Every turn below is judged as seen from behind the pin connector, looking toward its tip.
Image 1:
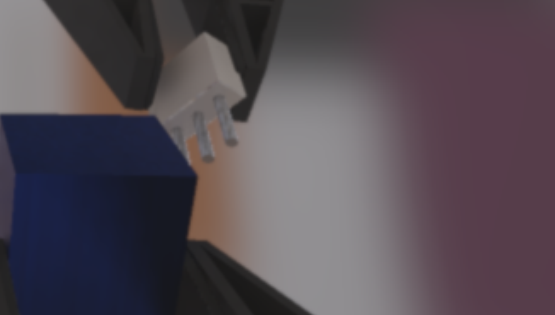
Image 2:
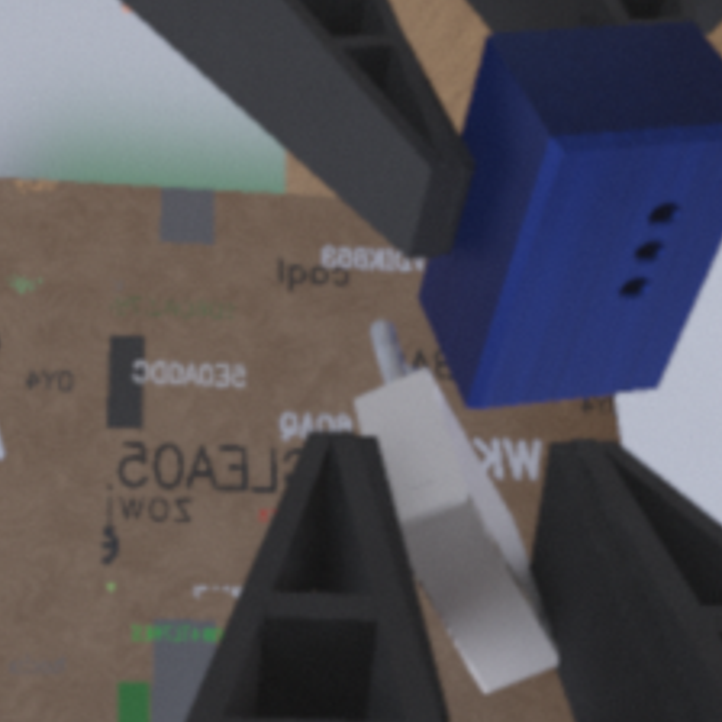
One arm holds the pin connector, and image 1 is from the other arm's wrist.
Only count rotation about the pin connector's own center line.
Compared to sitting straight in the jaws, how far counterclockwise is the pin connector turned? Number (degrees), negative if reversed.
31

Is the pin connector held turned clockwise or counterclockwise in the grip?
counterclockwise
